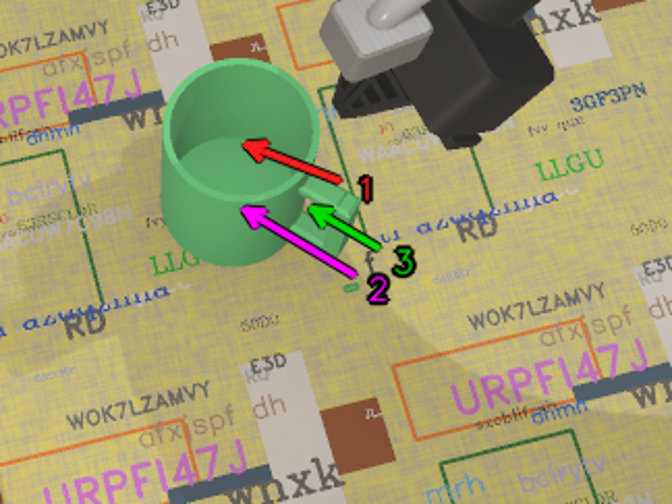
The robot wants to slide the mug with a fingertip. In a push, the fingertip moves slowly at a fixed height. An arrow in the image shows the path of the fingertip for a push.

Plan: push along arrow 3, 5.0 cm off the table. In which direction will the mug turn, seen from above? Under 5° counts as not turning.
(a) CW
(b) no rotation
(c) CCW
b
